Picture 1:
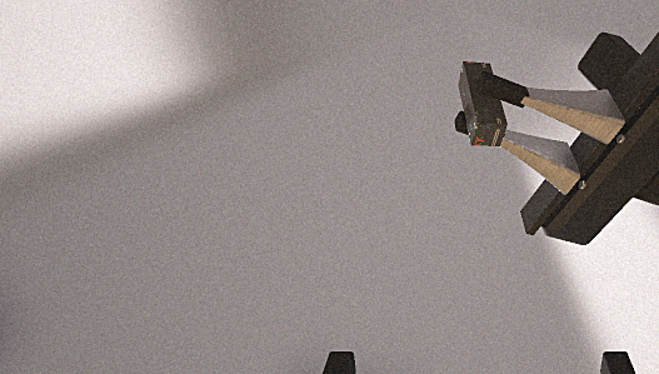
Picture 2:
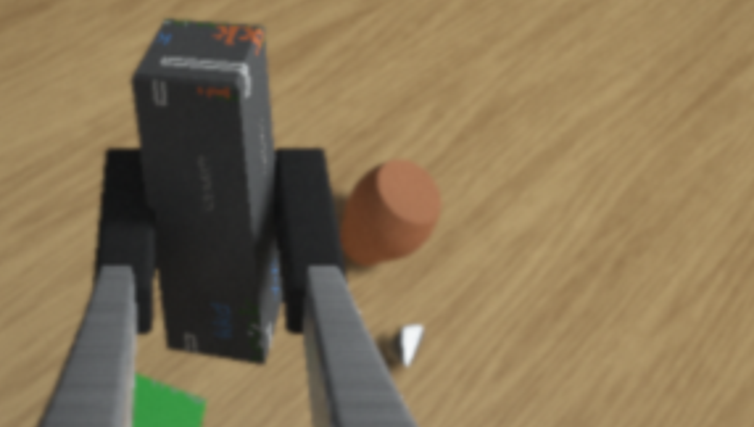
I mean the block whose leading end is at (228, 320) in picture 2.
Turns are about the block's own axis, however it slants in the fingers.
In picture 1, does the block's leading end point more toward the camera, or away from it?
Toward
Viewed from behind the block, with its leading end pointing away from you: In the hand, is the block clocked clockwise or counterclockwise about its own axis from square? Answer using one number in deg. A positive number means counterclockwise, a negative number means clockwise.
-17
